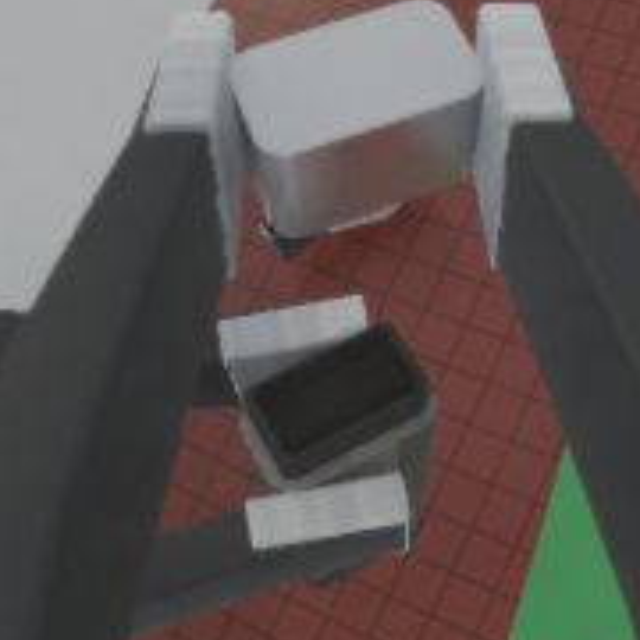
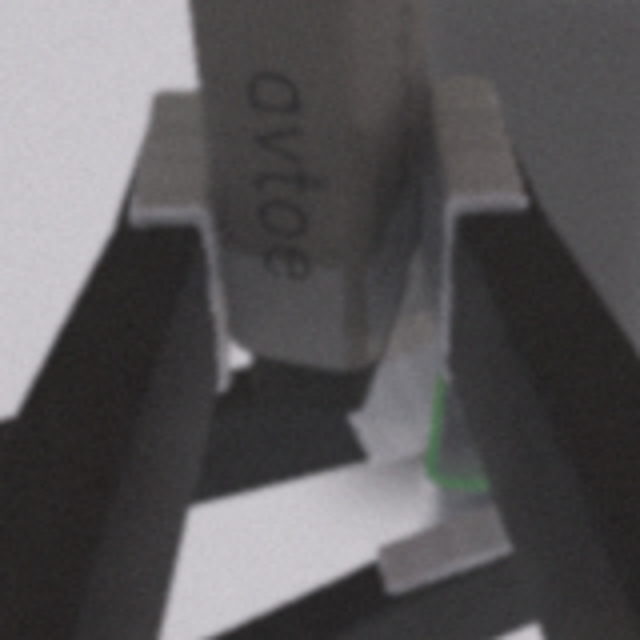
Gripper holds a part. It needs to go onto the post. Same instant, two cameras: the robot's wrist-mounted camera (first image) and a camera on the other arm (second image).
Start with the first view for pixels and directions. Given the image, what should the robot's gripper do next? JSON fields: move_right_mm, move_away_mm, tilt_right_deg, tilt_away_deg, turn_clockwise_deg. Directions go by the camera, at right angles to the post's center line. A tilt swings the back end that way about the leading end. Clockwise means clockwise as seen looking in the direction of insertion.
{"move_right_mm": -4.8, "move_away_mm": -22.7, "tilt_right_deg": 1, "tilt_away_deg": 0, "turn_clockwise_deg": -7}
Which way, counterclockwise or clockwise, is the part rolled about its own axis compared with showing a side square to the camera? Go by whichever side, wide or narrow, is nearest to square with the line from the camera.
counterclockwise
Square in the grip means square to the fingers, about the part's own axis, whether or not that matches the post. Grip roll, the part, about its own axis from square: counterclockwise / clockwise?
counterclockwise
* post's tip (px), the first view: [336, 390]
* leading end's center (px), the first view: [359, 160]
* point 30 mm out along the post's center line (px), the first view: [328, 295]
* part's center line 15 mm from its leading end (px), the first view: [356, 91]
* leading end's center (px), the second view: [489, 413]
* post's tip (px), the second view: [334, 332]
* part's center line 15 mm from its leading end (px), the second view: [483, 478]
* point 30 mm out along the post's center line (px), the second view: [342, 483]
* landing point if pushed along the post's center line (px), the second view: [501, 280]
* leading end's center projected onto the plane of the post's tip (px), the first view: [361, 255]
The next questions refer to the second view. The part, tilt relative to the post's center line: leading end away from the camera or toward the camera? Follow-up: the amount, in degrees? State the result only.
away, 1°
